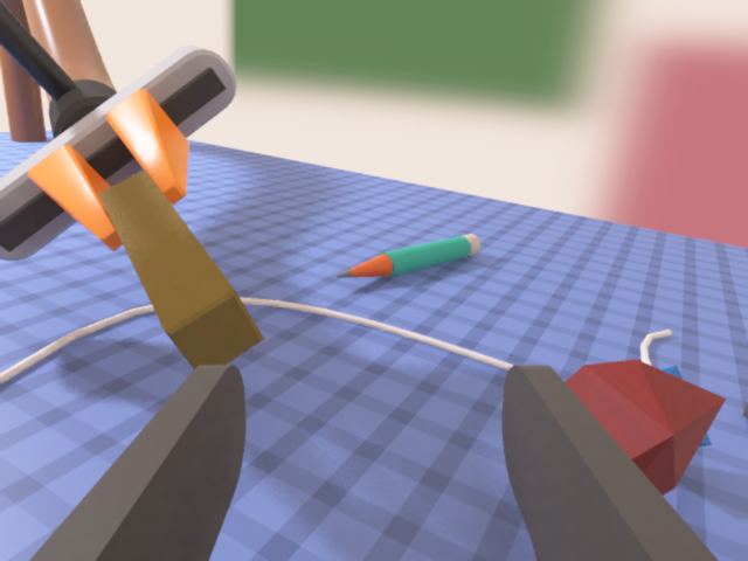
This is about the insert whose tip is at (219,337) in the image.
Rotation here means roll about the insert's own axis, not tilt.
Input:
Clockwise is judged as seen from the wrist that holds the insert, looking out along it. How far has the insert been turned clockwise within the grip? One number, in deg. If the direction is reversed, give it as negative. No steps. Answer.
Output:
-10
